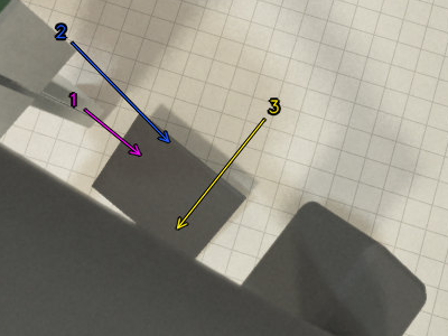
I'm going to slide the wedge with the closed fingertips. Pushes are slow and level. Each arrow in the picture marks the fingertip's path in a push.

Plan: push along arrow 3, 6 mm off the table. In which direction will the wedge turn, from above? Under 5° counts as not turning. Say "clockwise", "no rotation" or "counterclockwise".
clockwise
